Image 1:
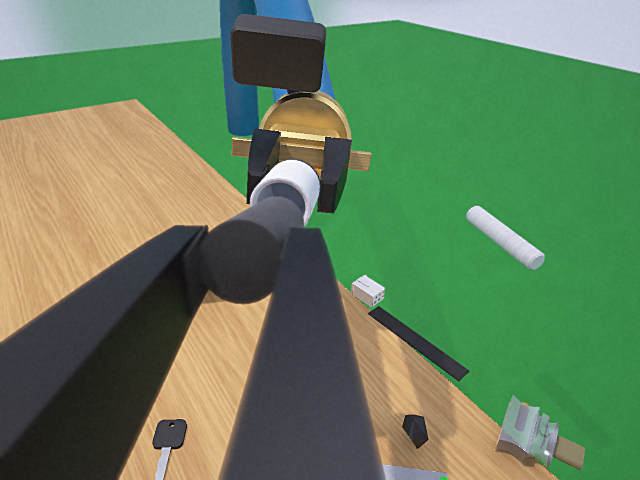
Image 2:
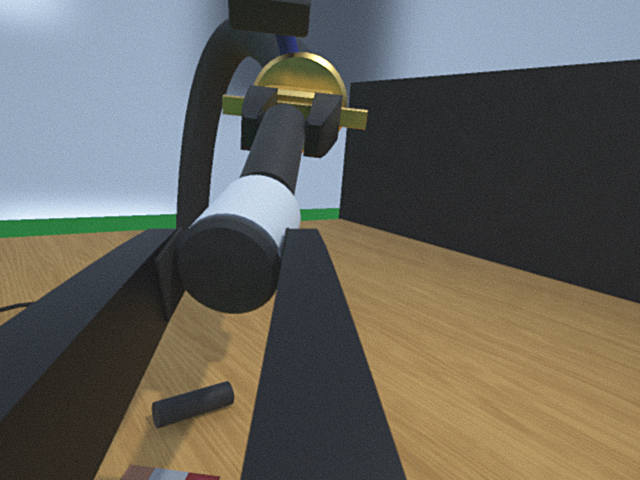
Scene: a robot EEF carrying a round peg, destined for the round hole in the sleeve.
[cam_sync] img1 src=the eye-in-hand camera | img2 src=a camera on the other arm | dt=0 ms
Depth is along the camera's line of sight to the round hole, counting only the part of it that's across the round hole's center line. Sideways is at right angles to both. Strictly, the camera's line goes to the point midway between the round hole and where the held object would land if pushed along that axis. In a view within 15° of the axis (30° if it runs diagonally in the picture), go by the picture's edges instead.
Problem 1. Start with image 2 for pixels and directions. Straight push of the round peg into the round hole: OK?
No. Tilt the round peg's back end 2.7° right and 12.4° down in the image, pivoting on its leading end. Move the round peg 2.3 mm right. Then push it straight in.
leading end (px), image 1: [277, 223]
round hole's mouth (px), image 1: [280, 207]
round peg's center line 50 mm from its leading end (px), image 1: [252, 250]
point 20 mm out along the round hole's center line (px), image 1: [269, 224]
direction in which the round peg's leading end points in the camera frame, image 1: [0.04, -0.18, 0.98]
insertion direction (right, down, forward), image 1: [0.11, -0.38, 0.92]
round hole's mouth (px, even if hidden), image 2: [259, 215]
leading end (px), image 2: [263, 197]
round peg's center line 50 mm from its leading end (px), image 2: [280, 138]
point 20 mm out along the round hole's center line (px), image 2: [271, 194]
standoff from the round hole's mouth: 17.5 mm
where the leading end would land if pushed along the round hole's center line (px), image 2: [252, 215]
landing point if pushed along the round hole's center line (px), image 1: [285, 209]
